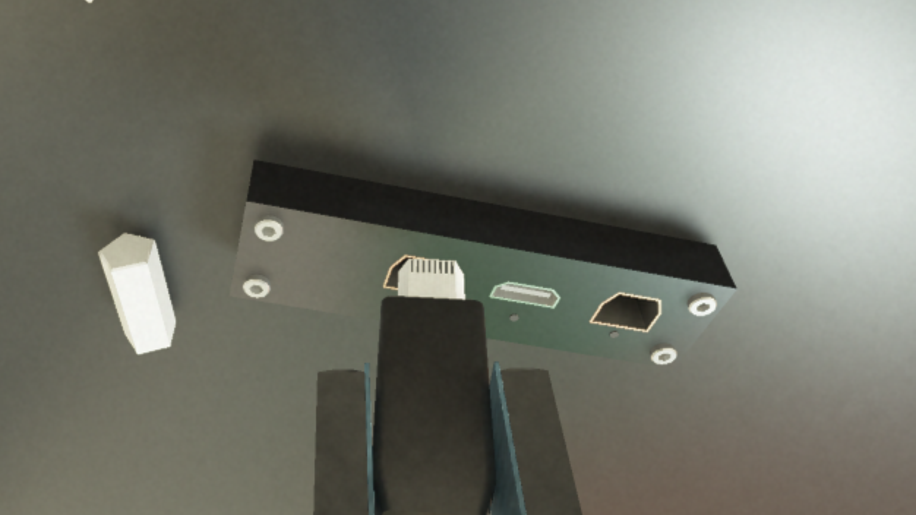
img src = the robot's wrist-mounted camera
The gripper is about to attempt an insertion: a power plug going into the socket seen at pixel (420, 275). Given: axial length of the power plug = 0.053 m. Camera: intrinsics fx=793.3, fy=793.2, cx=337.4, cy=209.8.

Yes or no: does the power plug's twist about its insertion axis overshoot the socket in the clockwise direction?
No
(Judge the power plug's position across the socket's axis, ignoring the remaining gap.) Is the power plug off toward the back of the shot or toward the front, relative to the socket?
Toward the front
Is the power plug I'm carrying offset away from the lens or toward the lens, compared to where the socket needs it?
It's offset toward the lens.
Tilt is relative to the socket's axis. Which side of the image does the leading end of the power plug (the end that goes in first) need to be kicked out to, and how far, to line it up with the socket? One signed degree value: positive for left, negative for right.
3°
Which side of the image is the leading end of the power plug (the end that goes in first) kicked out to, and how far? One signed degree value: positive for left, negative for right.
-3°
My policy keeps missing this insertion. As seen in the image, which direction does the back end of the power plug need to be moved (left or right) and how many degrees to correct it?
Right, 3 degrees
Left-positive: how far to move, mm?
2.1 mm
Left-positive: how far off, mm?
-2.1 mm
